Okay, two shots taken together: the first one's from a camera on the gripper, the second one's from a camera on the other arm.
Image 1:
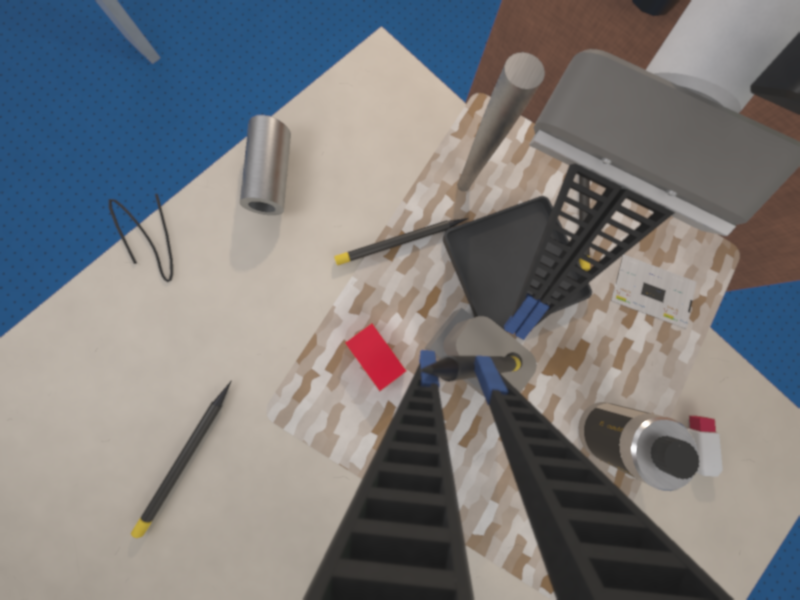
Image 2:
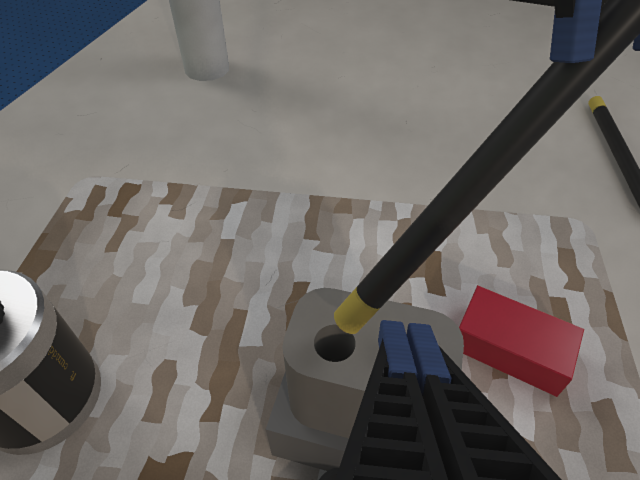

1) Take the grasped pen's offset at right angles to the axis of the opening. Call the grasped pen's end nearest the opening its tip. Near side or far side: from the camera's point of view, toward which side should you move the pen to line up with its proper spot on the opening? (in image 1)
Far side
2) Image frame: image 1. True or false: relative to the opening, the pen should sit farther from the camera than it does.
True
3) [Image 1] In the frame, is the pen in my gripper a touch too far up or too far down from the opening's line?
down
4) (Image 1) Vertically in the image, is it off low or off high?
Low
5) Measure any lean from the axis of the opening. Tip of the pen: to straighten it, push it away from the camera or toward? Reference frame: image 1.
Toward
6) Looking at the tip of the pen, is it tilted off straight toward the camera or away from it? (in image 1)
Away
